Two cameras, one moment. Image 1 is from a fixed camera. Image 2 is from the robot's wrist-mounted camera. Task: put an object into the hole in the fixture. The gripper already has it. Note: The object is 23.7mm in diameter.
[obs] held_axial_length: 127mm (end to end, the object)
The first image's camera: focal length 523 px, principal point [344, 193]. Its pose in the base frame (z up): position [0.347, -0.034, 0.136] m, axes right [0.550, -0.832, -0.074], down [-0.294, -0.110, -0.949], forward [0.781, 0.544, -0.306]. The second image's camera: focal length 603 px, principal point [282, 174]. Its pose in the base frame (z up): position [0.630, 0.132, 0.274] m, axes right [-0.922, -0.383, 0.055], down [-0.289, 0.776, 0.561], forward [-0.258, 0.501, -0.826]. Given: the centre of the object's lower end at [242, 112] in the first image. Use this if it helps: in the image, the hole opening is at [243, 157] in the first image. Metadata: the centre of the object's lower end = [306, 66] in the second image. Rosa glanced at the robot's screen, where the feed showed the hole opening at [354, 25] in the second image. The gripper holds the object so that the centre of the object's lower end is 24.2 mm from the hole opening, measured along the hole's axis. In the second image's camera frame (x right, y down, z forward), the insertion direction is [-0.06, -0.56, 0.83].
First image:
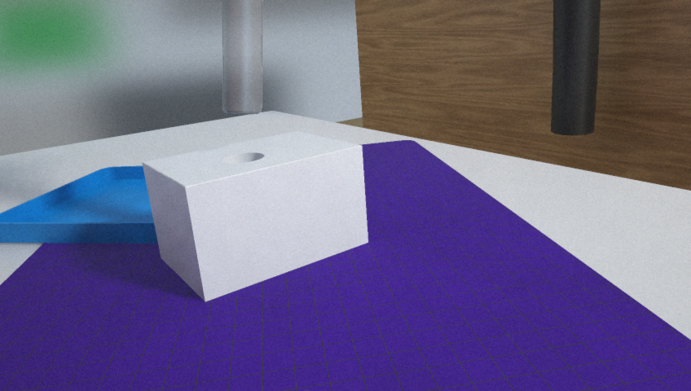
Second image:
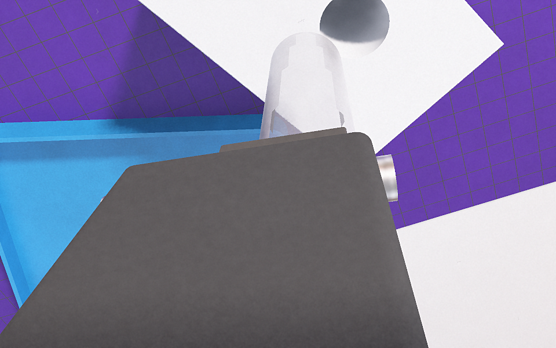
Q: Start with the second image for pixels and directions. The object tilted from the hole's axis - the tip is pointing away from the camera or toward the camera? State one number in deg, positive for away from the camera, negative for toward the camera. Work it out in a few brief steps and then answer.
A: Tip at [306, 66]
50 mm back along its center line: [307, 126]
If it were straight, that would be at [322, 145]
The difference has a component of 21.7 px toward the camera
At about 3.3 px/mm, that's 21.7 / 3.3 = 6.6 mm
Its tail end leans asin(6.6 / 50) = 8° that way, so its tip points away from the camera
Answer: 8
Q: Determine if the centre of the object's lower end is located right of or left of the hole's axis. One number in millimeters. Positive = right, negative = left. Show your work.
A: Tip at [306, 66], hole at [354, 25]
Gap along the axis ≈ 24.2 mm
Pushed straight in, it lands at [300, 38]
Its miss has a component of 55.8 px left
Scale that way ≈ 2.78 px/mm
Offset = 55.8 / 2.78 = 20.1 mm
Answer: -20.1
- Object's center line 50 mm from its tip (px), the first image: [242, 28]
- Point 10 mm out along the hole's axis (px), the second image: [359, 35]
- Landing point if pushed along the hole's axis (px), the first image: [247, 150]
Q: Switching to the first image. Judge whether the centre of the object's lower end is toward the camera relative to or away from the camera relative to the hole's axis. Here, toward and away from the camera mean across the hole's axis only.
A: Away
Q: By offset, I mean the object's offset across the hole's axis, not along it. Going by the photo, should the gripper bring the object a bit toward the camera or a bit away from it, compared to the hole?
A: A bit toward the camera, 19.9 mm.
